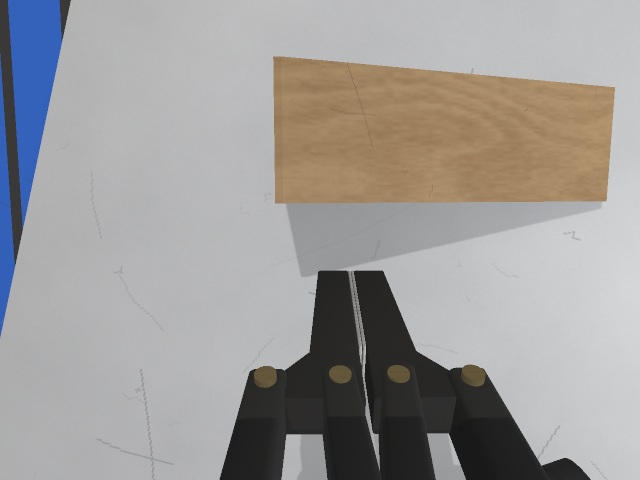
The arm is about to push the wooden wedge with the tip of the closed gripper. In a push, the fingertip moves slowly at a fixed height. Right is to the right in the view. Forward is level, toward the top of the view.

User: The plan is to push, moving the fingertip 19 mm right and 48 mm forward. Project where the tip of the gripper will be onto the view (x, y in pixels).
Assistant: (415, 130)

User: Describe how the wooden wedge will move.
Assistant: It slides along with almost no turn.

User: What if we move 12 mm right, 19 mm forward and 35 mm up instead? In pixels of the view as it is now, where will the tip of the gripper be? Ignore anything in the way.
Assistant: (416, 237)

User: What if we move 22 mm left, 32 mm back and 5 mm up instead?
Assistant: (279, 387)

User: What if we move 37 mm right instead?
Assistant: (465, 284)
